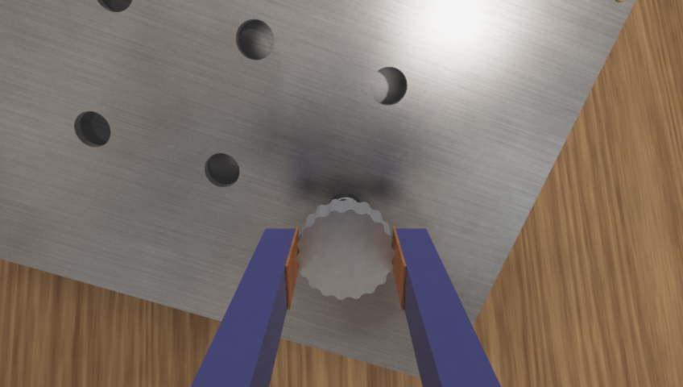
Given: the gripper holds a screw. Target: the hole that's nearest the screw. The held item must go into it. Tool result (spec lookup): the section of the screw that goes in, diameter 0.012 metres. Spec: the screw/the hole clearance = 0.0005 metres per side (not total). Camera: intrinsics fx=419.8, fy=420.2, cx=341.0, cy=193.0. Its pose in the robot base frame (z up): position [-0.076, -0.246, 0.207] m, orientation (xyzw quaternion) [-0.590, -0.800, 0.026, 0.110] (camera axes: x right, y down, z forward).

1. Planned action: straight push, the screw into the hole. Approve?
Yes. It's lined up and straight, so guide it straight in.
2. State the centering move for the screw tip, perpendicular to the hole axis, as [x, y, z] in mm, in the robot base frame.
[0.1, -0.3, 0.0]
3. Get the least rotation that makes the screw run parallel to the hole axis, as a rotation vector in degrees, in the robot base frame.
[0, 0, 0]
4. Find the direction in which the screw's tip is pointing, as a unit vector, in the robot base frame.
[-0.49, 0.00, -0.87]
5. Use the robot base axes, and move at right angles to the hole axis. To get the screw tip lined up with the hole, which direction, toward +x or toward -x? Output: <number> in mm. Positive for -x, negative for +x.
0
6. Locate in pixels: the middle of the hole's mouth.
(344, 209)
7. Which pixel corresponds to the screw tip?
(345, 211)
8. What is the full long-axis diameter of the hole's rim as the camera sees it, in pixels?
34 px
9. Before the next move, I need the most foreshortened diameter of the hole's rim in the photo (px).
32 px
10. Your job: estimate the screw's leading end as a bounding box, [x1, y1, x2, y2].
[330, 197, 360, 225]
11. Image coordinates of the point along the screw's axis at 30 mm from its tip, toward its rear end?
(345, 245)
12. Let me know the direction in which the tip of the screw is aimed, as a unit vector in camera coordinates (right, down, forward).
[0.01, -0.31, 0.95]
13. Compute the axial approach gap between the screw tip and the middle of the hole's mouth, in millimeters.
3 mm
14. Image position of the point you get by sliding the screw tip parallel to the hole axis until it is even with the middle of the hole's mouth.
(345, 209)
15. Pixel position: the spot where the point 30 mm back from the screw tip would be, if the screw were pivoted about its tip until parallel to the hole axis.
(345, 245)
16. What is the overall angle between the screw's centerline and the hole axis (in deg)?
0.0°
